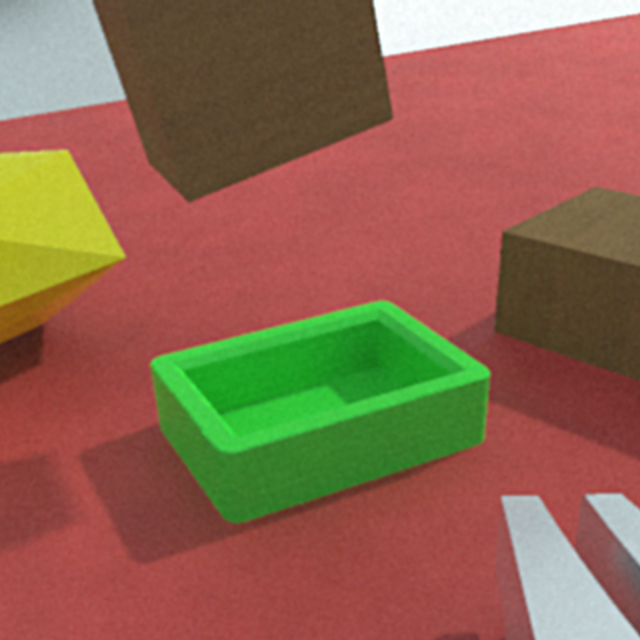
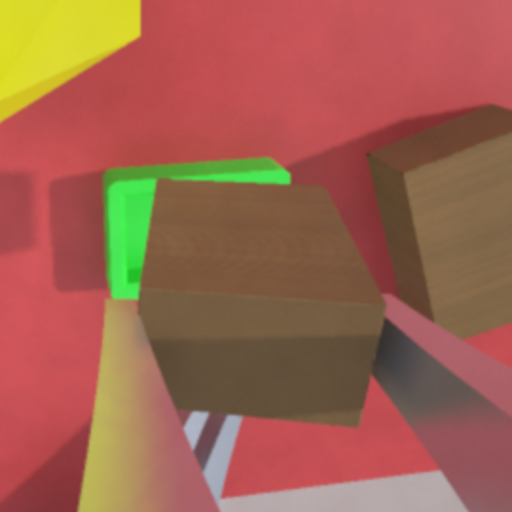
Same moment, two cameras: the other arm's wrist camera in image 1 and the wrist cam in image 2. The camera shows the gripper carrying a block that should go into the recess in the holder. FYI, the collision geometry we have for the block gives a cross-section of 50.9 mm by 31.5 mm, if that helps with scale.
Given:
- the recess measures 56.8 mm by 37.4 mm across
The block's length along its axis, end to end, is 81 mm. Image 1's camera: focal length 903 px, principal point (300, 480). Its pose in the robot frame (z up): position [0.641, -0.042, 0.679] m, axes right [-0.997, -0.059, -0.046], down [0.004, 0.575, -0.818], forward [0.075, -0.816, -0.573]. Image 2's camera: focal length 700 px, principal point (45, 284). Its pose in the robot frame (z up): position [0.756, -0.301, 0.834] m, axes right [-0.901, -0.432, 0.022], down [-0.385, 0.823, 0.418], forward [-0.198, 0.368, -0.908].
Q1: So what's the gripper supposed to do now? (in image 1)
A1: Swing the block's rear end 11 degrees right and 6 degrees away from the camera, pivoting on its tip. Roll it 3 degrees counterclockwise, as seen from its rear end. Move the block 0.9 cm right and 2.0 cm toward the camera. Then guide it straight in.
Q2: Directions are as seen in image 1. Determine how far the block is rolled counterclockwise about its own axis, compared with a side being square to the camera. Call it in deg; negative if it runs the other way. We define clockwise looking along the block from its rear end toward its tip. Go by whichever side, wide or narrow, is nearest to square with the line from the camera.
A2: +17
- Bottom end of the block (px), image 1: (267, 143)
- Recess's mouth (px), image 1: (315, 365)
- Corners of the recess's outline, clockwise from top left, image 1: (181, 363), (377, 312), (455, 368), (238, 431)
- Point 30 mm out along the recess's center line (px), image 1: (310, 248)
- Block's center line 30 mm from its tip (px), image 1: (231, 6)
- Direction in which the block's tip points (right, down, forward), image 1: [0.23, 0.73, 0.64]
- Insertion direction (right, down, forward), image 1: [0.05, 0.82, 0.57]
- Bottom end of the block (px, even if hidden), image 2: (233, 228)
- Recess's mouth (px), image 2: (197, 238)
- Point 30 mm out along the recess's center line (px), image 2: (215, 268)
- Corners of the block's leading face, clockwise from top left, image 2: (158, 179), (322, 186), (307, 276), (152, 265)
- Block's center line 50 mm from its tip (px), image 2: (242, 297)
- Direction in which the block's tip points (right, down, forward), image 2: [0.19, -0.43, 0.88]
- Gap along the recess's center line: 4.8 cm
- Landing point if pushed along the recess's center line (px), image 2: (200, 184)
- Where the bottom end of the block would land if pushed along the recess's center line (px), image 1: (279, 331)
